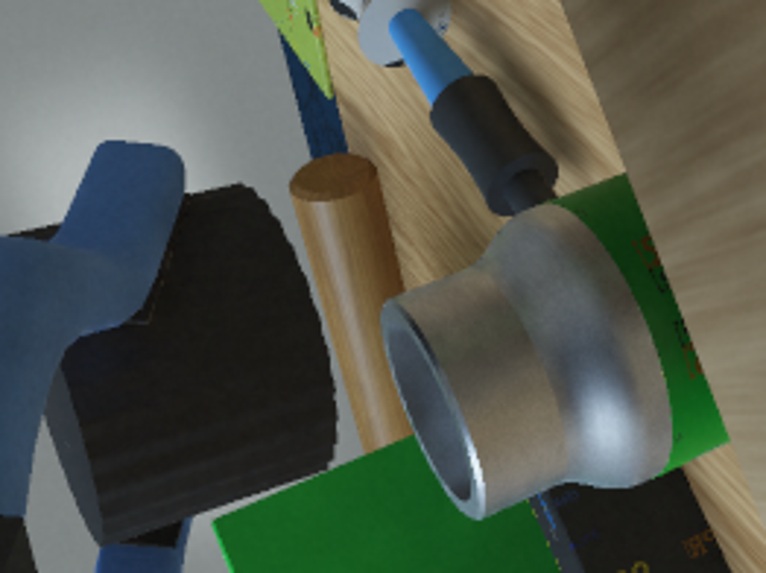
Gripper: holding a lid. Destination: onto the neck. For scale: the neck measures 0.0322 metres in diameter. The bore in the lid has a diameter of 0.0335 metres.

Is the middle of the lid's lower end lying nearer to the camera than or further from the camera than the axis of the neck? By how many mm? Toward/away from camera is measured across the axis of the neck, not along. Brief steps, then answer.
Leading end at (276, 330), neck at (427, 411)
Gap along the axis ≈ 14.4 mm
Pushed straight on, it lands at (376, 291)
Its miss has a component of 2.3 px further from the camera
Scale that way ≈ 1.46 px/mm
Offset = 2.3 / 1.46 = 1.6 mm
=> further, 1.6 mm

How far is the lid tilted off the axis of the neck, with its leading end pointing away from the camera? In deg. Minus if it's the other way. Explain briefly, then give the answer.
If it were straight, the lid would be seen about 84° from end-on
It's seen about 75° from end-on
Its rear end leans 84 - 75 = 9° nearer to the camera, so its leading end points further from the camera
=> 9

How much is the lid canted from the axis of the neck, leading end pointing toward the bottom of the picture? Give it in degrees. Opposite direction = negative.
5
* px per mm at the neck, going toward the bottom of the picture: 7.4
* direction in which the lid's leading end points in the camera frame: [0.85, -0.28, 0.44]
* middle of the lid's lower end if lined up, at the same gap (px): (328, 453)
